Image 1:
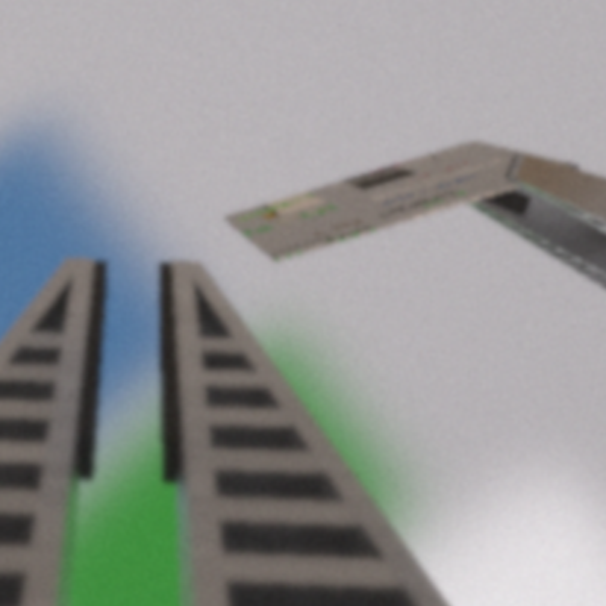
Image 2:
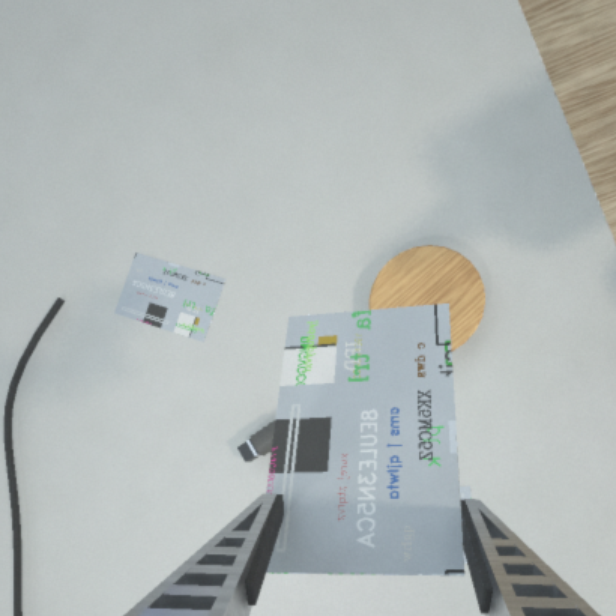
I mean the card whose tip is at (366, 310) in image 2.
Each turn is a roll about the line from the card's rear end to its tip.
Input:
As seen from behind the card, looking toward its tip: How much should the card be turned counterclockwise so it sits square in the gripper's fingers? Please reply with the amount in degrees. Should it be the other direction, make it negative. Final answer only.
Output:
-8.5
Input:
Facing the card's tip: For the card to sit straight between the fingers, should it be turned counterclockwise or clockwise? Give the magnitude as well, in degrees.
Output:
counterclockwise, 8.5°
